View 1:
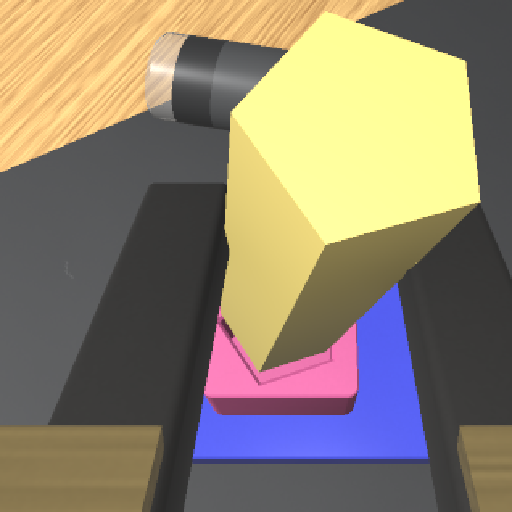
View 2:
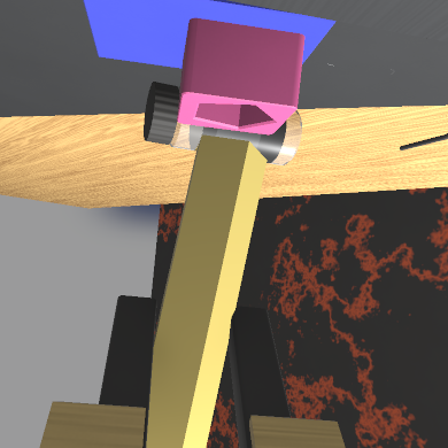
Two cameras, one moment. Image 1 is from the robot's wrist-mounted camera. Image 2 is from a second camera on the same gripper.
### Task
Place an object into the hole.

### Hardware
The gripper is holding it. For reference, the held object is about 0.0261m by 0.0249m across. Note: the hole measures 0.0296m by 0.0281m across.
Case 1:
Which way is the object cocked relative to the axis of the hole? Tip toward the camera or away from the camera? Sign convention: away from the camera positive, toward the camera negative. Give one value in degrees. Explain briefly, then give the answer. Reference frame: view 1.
Tip at [279, 314]
50 mm back along its center line: [304, 259]
If it were straight, that would be at [268, 227]
The difference has a component of 34.5 px toward the camera
At about 5.41 px/mm, that's 34.5 / 5.41 = 6.4 mm
Its back end leans asin(6.4 / 50) = 7° that way, so its tip points away from the camera
So: 7
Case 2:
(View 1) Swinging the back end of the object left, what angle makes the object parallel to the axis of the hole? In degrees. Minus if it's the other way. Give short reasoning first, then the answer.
Tip at [279, 314]
50 mm back along its center line: [304, 259]
If it were straight, that would be at [268, 227]
The difference has a component of 31.8 px right
At about 5.81 px/mm, that's 31.8 / 5.81 = 5.5 mm
Its back end leans asin(5.5 / 50) = 6° that way, so its tip points left
So: 6
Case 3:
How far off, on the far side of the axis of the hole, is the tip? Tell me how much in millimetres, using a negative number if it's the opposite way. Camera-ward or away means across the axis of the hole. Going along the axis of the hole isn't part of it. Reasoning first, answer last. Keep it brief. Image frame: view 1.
View 1: tip at [279, 314], hole at [281, 321]
View 2: tip at [229, 150], hole at [232, 116]
Let g be the gap along the axis, d the offset away from view 1's camera, and s the offset to the right in view 1
s ≈ -0.4 mm
In view 1 it looks 1.6 mm out along the axis: 0.29 g + 0.96 d = 1.6
In view 2 it looks 11.4 mm out along the axis: 0.96 g + 0.28 d = 11.4
Solving: g = 12.5 mm, d = -2.1 mm
So: -2.1
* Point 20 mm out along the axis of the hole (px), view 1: [278, 295]
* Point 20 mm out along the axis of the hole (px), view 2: [226, 172]
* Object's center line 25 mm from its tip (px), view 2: [214, 218]
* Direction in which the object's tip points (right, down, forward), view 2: [0.21, -0.97, 0.09]
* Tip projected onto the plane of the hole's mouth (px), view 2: [233, 114]
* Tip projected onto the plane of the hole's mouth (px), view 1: [281, 329]
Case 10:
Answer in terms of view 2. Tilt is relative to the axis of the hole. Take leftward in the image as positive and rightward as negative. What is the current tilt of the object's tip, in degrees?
-6°
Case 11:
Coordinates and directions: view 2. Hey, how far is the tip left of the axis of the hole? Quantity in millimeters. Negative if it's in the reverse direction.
-0.4
